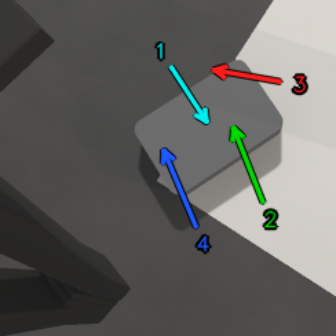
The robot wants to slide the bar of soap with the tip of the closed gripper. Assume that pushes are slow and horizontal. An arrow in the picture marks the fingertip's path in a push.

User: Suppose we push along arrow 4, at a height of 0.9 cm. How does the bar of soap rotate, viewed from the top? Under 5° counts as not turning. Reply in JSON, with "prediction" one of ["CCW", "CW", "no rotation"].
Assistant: {"prediction": "CW"}
